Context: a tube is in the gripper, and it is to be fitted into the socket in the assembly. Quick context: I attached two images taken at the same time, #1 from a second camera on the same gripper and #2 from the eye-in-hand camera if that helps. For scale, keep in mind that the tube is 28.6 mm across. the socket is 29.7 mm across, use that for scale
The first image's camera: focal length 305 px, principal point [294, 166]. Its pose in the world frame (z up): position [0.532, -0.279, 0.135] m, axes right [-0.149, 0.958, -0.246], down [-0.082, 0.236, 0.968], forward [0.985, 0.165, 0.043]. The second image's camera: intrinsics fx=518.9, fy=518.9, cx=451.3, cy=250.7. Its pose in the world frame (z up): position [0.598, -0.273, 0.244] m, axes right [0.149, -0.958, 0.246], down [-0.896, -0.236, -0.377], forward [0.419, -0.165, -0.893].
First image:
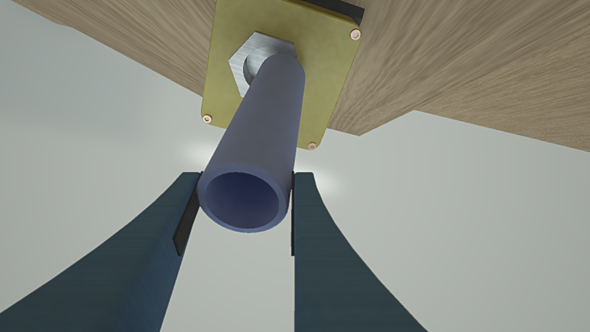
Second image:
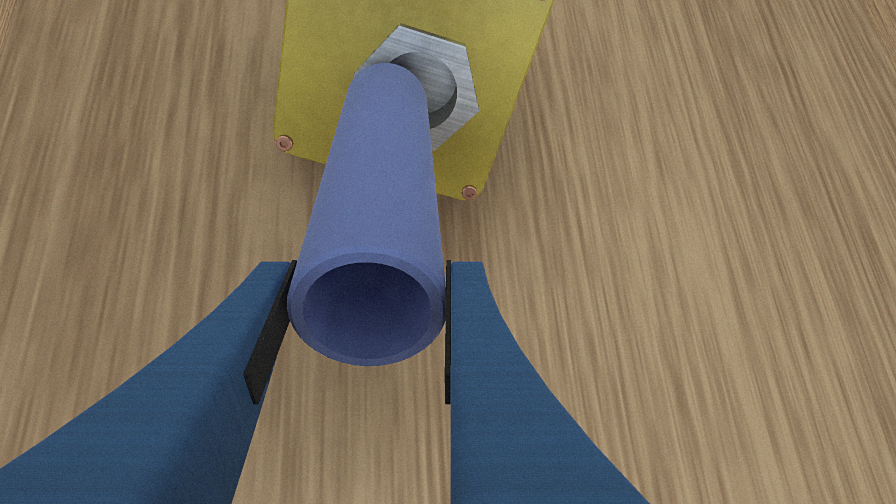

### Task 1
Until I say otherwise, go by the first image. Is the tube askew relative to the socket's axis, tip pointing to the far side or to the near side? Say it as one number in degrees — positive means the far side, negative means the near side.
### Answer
-1.0
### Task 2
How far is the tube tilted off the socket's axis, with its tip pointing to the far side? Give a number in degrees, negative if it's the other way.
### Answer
-1.0
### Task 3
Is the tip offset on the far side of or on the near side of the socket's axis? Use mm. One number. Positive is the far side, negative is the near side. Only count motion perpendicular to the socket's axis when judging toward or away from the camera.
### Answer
-2.2
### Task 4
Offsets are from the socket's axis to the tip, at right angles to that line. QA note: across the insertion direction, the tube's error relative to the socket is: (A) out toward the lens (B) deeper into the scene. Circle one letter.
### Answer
A
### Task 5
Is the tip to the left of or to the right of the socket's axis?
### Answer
Right
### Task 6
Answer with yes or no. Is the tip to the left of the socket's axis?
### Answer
No
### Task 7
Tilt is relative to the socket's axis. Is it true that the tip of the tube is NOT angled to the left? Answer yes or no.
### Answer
yes
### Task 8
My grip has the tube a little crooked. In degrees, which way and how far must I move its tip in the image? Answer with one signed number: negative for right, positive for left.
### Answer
4.0°
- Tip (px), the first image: [281, 77]
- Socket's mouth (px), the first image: [266, 71]
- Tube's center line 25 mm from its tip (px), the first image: [276, 93]
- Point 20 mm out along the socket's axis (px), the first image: [263, 82]
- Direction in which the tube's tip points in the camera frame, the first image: [0.07, -0.57, 0.82]
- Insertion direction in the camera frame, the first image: [0.00, -0.57, 0.82]
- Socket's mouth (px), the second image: [417, 93]
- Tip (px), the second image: [386, 104]
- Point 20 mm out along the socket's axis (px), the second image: [414, 111]
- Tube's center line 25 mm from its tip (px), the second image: [384, 130]
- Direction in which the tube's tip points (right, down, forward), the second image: [-0.07, -0.57, 0.82]
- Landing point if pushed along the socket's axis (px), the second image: [390, 93]
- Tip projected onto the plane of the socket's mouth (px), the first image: [282, 71]
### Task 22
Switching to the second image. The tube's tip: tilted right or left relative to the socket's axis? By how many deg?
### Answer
4.0 degrees left
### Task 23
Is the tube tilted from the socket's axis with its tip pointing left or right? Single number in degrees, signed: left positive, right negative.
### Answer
4.0
